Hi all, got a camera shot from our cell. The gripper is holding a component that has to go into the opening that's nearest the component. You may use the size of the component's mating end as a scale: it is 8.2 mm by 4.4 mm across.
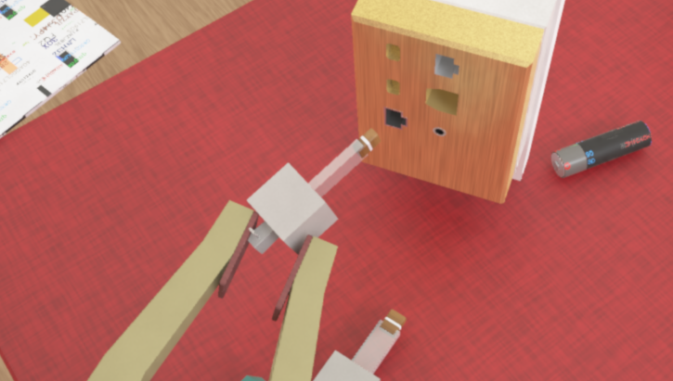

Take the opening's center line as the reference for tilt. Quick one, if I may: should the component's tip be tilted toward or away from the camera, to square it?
Away

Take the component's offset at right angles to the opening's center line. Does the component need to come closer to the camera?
No.

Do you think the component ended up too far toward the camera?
Yes

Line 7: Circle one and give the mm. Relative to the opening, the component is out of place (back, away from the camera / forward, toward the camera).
Forward, toward the camera, 1.8 mm

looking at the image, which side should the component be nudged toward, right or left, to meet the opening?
left

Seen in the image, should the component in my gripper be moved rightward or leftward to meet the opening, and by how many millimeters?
Leftward, 1.5 mm

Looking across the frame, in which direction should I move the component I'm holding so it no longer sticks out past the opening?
To the left.

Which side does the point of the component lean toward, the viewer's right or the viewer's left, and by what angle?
The viewer's right, 24°
